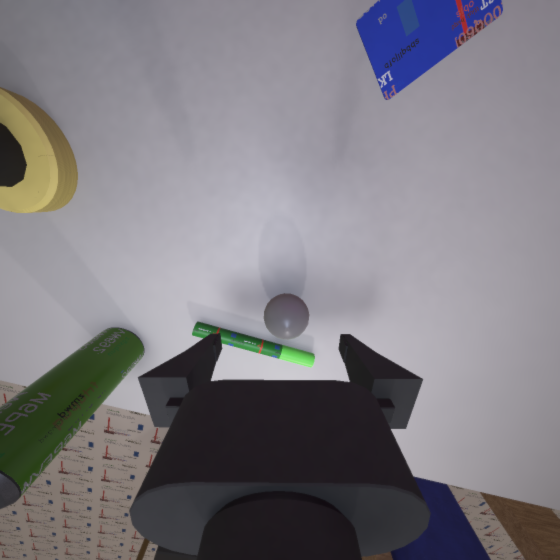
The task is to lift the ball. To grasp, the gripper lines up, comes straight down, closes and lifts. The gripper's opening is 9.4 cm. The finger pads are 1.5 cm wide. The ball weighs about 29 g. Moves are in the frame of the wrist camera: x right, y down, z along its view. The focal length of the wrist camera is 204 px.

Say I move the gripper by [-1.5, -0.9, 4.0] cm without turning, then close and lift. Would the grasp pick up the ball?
Yes

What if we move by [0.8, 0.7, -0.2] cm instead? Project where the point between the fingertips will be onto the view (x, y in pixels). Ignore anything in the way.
[290, 351]

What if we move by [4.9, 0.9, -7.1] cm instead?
[389, 408]
